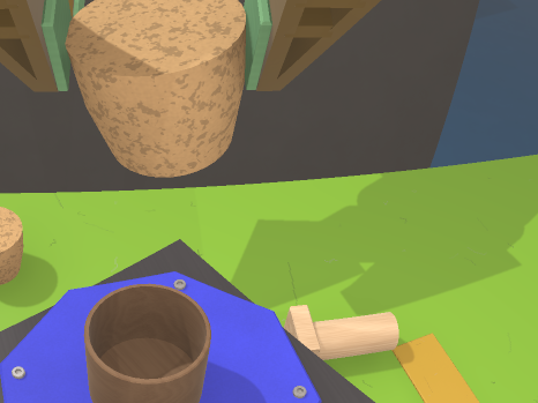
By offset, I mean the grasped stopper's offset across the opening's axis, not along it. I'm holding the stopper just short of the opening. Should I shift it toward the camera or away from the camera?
I should shift it toward the camera.
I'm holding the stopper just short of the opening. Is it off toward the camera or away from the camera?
It's off away from the camera.
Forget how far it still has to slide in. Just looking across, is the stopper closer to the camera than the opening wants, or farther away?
farther away
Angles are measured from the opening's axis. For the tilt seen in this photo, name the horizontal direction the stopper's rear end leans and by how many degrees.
Left, 9°
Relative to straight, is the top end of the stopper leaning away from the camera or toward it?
It leans 5 degrees toward the camera.
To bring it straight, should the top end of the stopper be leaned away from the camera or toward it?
Lean it 5 degrees away from the camera.
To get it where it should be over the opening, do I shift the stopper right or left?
left
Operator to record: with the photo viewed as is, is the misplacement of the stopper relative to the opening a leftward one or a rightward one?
Rightward
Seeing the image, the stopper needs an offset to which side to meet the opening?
The left
